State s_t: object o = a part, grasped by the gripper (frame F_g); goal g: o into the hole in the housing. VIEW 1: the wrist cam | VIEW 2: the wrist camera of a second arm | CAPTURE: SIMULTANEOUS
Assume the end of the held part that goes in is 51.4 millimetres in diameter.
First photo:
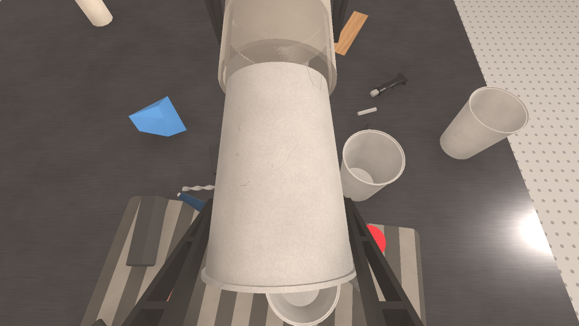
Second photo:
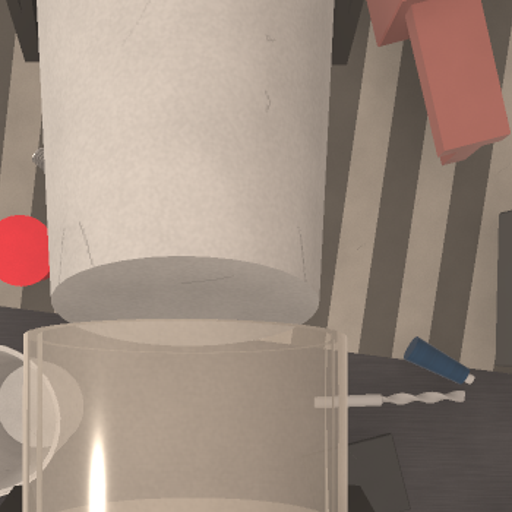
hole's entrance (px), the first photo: [277, 84]
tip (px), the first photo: [277, 88]
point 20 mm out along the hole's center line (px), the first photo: [277, 116]
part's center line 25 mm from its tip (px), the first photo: [278, 135]
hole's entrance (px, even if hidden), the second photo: [187, 340]
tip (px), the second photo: [186, 309]
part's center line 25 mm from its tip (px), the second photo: [186, 192]
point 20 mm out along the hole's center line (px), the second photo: [187, 241]
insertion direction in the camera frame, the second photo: [0.00, 1.00, -0.02]
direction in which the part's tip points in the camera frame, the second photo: [0.01, 0.98, -0.20]
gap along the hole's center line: 6 mm
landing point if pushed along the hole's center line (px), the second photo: [186, 338]
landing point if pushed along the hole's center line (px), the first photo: [277, 80]
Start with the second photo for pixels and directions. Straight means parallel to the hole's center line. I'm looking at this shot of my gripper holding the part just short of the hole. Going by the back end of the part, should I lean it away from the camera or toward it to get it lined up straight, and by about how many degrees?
Toward the camera, 10°
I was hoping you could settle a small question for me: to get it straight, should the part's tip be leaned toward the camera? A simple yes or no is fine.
No
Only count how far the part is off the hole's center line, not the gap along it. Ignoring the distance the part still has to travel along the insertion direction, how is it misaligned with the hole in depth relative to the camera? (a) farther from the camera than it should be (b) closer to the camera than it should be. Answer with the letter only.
b
